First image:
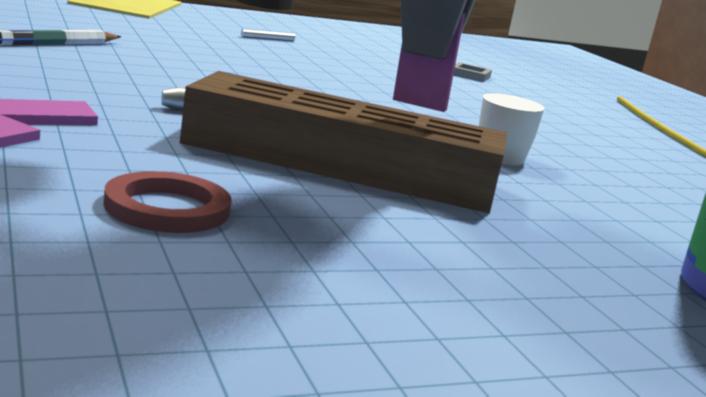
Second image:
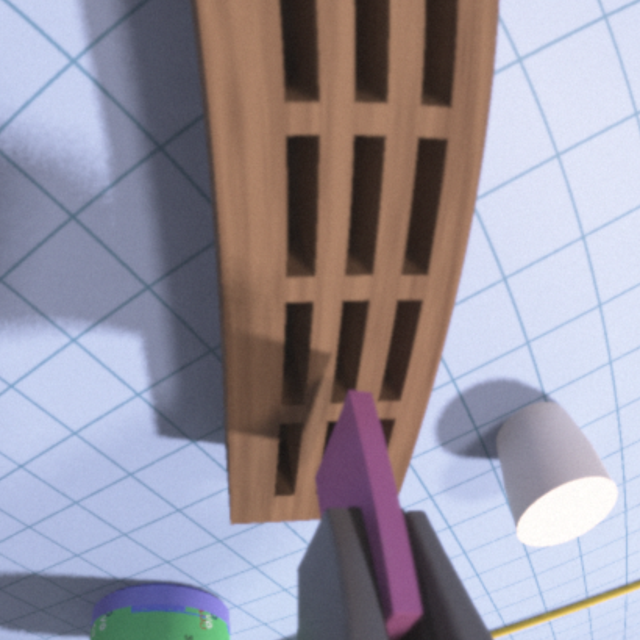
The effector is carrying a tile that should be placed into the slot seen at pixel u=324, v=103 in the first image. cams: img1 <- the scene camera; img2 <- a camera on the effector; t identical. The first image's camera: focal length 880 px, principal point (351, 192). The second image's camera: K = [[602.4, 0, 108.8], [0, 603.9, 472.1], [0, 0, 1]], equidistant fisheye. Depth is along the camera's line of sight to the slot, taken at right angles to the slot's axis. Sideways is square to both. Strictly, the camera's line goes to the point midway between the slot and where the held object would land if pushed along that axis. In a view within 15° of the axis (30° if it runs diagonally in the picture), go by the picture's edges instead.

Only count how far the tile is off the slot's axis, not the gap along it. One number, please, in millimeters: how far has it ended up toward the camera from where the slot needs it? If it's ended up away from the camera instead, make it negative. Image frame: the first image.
+7 mm
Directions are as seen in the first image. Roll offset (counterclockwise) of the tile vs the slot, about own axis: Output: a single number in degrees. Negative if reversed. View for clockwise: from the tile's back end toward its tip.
-9.6
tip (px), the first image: (419, 105)
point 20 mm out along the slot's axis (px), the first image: (331, 56)
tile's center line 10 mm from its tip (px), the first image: (423, 81)
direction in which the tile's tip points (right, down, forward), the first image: [-0.14, 0.93, 0.35]
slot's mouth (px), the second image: (365, 209)
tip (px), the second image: (341, 437)
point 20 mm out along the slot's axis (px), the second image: (408, 286)
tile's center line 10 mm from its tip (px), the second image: (350, 481)
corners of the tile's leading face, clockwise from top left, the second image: (348, 388), (371, 391), (334, 478), (314, 476)
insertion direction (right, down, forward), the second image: [0.07, -0.78, 0.62]
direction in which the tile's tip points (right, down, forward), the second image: [0.10, -0.77, 0.63]
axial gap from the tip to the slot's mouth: 8 mm
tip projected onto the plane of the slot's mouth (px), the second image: (333, 405)
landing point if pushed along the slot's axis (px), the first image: (415, 123)
